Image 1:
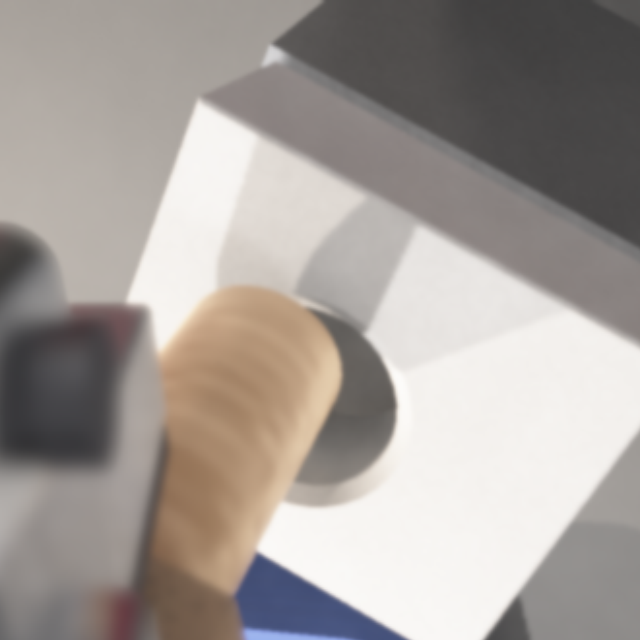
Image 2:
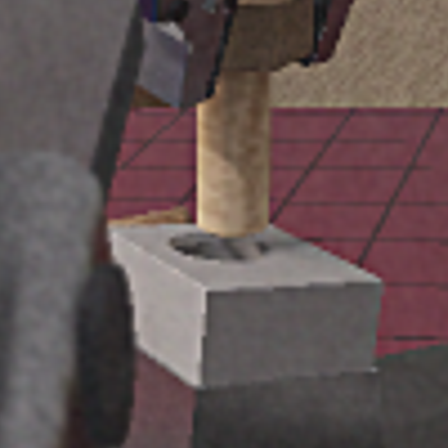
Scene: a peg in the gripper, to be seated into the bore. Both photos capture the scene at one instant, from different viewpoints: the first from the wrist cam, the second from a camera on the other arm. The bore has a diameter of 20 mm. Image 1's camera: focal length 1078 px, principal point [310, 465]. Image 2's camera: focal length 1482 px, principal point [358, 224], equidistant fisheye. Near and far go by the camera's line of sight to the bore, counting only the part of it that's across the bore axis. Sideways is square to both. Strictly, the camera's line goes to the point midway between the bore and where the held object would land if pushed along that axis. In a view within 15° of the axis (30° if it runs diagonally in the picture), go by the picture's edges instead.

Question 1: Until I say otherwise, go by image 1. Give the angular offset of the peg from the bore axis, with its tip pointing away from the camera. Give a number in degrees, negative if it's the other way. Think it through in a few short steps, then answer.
If it were straight, the peg would be seen about 32° from end-on
It's seen about 39° from end-on
Its back end leans 39 - 32 = 7° farther from the camera, so its tip points closer to the camera
=> -7

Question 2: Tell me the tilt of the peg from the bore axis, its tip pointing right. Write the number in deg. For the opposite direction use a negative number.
-6

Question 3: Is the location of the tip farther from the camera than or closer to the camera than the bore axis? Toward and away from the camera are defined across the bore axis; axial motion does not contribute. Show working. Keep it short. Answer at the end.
Image 1: tip at [263, 355], bore at [296, 406]
Image 2: tip at [233, 225], bore at [220, 247]
Let g be the gap along the axis, d the offset away from image 1's camera, and s the offset to the right in image 1
s ≈ -5.6 mm
In image 1 it looks -1.8 mm out along the axis: 0.54 g + 0.84 d + 0.04 s = -1.8
In image 2 it looks 5.0 mm out along the axis: 0.97 g - 0.08 d - 0.23 s = 5.0
Solving: g = 3.5 mm, d = -4.1 mm
=> closer
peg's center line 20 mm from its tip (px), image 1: [178, 487]
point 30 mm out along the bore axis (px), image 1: [167, 572]
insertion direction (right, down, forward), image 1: [0.32, -0.47, 0.82]
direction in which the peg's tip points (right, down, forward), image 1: [0.31, -0.61, 0.73]
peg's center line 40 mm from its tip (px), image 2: [234, 48]
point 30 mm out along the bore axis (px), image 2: [235, 110]
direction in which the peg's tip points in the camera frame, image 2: [-0.04, 0.93, 0.36]
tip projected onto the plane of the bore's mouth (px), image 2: [231, 240]
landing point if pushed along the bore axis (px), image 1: [275, 341]
